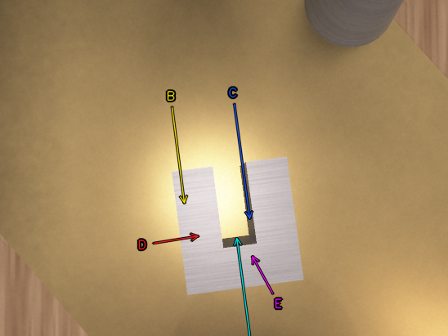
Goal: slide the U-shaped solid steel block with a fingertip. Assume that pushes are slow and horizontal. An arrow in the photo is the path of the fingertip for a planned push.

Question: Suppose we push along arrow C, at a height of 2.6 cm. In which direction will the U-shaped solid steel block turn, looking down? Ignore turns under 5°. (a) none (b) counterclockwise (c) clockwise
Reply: c

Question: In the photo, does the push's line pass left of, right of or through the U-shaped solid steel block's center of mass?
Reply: Right of it

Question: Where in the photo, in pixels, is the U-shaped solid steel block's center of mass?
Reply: [235, 226]

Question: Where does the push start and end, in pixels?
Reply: From [234, 104] to [249, 218]
